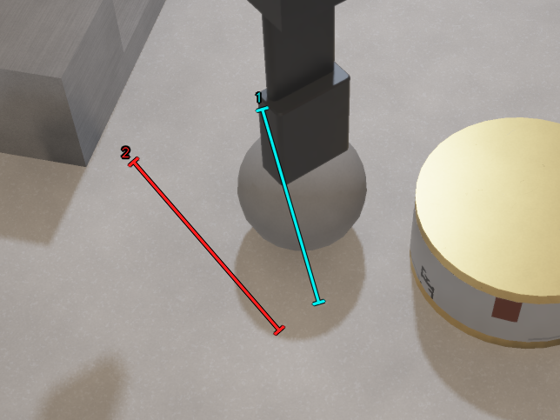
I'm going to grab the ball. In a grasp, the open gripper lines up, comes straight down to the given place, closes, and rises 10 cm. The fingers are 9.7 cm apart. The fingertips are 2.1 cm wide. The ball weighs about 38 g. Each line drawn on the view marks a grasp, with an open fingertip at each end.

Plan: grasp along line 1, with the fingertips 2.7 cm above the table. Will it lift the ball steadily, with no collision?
Yes
